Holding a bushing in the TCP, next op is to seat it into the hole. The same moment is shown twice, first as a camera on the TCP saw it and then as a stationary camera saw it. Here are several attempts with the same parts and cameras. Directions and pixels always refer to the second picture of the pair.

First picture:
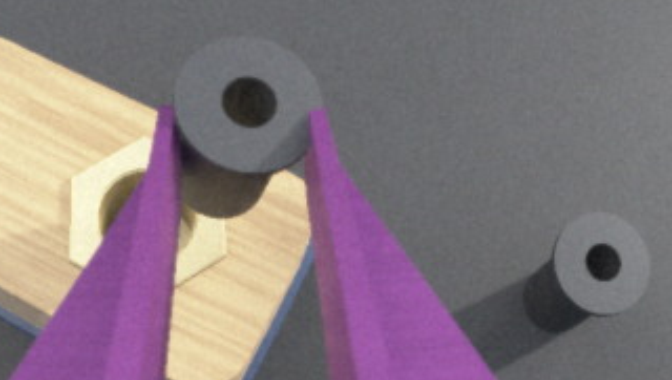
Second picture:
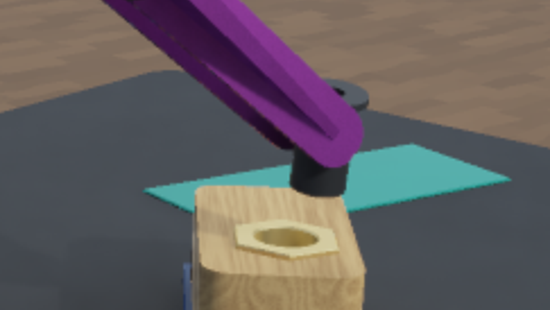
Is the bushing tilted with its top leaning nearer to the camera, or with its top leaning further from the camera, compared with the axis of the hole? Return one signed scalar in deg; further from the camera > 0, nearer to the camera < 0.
-6
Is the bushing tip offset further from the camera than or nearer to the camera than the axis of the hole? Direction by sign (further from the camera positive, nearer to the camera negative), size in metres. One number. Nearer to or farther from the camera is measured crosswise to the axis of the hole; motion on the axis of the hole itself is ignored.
-0.0100
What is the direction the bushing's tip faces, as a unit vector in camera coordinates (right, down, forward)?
[-0.12, 0.95, 0.28]
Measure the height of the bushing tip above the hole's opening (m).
0.0174 m

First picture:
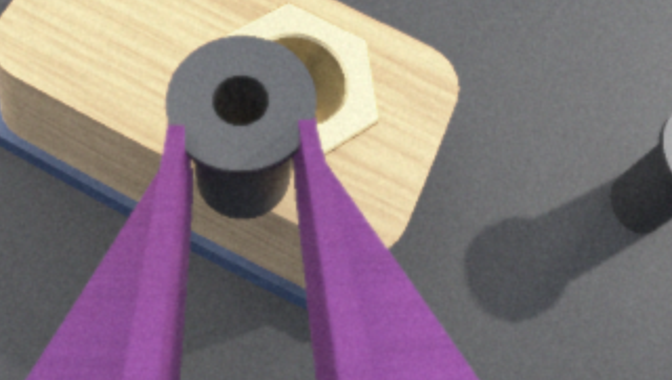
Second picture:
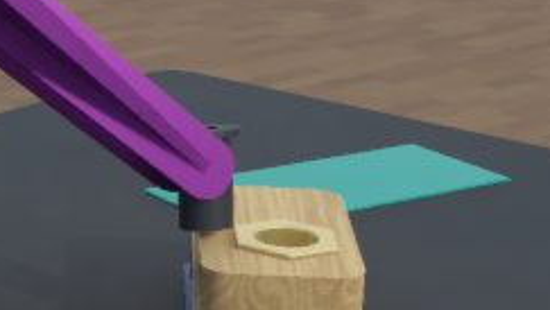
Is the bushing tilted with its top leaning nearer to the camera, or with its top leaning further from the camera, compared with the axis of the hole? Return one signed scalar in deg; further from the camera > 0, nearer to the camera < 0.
9
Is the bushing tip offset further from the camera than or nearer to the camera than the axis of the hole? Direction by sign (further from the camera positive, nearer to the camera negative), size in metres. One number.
-0.0009
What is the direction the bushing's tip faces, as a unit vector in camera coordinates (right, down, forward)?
[0.03, 1.00, 0.02]
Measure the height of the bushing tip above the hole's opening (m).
0.0015 m

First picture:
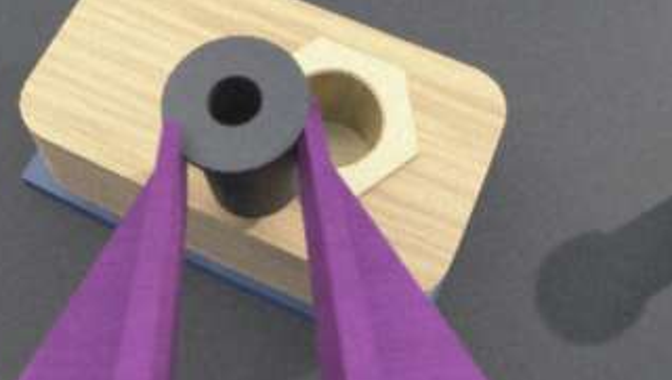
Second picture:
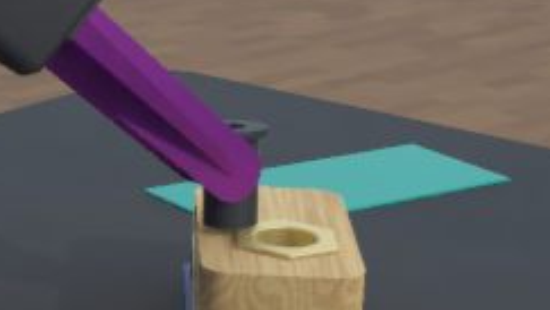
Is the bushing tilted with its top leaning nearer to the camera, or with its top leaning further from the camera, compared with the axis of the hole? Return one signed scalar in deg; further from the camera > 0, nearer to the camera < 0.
5
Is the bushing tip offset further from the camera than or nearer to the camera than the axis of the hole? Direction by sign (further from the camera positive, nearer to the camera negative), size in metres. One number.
0.0057
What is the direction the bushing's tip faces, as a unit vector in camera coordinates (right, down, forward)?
[-0.01, 1.00, 0.09]
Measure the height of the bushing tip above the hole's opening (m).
0.0009 m

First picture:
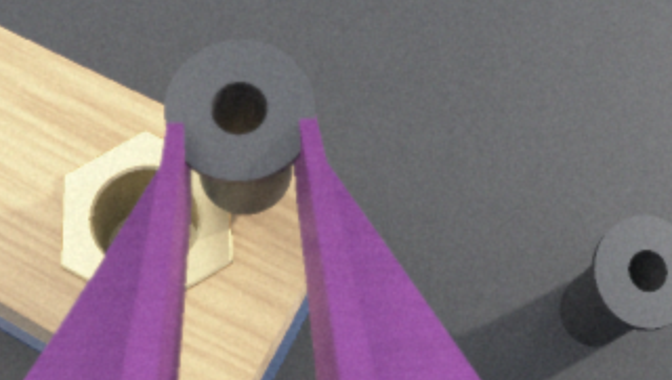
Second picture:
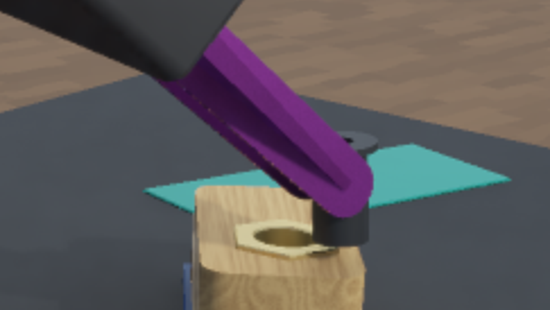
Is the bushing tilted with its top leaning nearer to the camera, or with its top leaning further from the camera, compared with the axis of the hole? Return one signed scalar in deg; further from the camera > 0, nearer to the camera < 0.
0
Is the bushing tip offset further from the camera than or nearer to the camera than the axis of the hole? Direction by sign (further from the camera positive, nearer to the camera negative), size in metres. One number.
-0.0096
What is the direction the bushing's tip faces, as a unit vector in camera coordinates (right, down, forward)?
[0.02, 0.99, 0.17]
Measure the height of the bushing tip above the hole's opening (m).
0.0036 m

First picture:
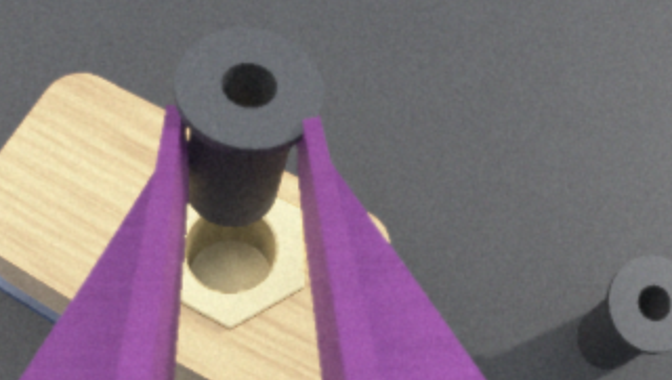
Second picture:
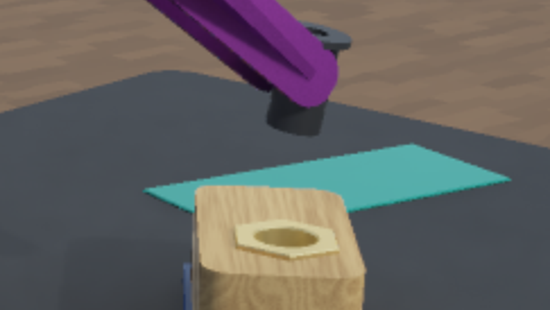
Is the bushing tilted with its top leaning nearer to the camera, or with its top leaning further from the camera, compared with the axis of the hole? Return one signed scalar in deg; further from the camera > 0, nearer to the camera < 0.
0
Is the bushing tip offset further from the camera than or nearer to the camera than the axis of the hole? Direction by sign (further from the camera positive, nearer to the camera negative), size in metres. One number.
-0.0003
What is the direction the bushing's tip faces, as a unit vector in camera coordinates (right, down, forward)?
[-0.22, 0.96, 0.18]
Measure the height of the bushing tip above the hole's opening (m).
0.0304 m
